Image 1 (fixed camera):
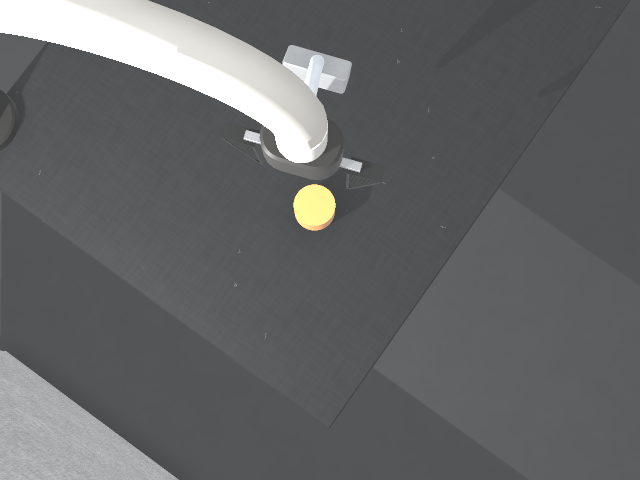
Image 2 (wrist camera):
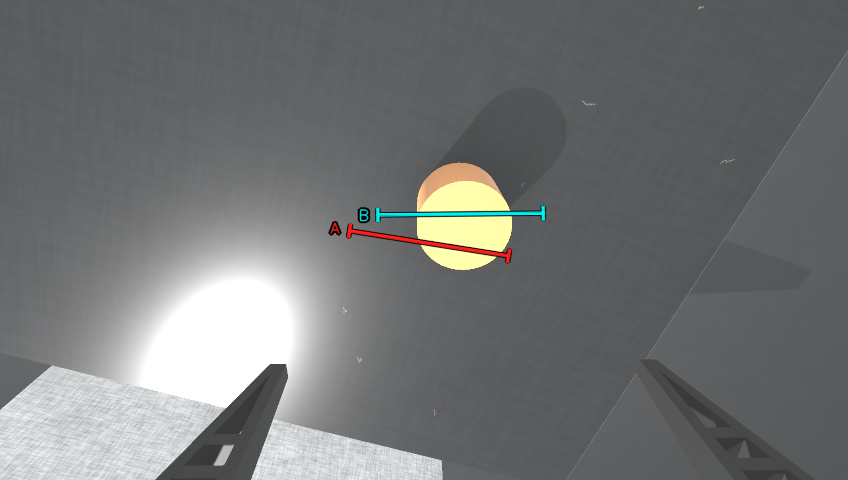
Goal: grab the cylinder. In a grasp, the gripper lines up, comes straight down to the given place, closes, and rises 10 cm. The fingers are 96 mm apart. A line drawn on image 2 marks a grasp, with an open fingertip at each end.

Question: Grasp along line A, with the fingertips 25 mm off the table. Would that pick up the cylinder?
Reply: No.
